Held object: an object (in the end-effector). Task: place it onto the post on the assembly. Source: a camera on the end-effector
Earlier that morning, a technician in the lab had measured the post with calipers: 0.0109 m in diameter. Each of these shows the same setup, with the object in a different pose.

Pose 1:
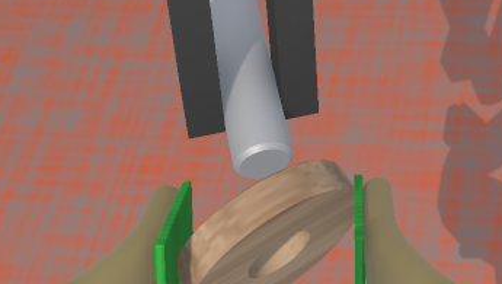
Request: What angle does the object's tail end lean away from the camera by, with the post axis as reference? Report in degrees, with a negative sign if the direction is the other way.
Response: 7
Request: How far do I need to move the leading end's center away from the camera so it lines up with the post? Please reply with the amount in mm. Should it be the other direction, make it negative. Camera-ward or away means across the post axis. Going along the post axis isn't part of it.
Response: 3.2
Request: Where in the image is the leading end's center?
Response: [259, 223]
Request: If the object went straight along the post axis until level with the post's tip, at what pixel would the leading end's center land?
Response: [245, 159]
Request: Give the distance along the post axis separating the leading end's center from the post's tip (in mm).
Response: 13.2

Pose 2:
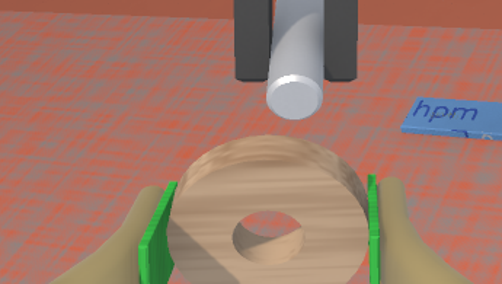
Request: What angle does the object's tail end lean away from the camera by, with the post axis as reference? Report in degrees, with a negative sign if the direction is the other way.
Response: 0
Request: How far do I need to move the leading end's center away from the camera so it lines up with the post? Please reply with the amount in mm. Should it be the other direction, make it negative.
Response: -1.1
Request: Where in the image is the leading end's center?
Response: [271, 210]
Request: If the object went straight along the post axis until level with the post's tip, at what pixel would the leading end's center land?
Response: [280, 104]
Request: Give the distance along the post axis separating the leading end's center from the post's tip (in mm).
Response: 29.4

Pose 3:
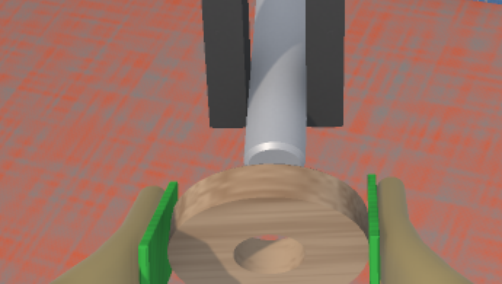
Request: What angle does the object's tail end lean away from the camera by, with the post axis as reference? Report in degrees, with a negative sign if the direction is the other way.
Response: 0
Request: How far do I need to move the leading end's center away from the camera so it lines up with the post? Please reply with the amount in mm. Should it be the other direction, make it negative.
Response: 0.0
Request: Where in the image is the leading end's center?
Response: [271, 220]
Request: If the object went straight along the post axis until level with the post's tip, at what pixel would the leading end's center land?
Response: [274, 164]
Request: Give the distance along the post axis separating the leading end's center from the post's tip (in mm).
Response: 11.4

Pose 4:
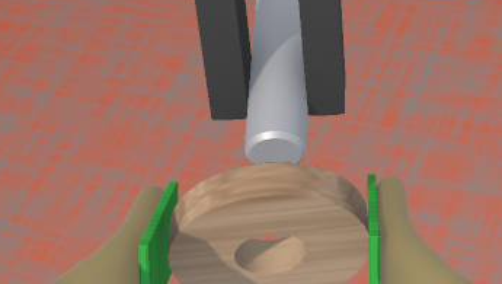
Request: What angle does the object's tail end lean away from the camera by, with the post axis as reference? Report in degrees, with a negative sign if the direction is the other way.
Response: -1
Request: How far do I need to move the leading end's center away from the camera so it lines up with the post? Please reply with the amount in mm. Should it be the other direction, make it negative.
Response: -1.8
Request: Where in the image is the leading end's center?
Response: [270, 220]
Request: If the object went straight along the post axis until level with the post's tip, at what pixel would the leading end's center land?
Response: [273, 160]
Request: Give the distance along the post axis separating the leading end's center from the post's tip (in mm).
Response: 12.4
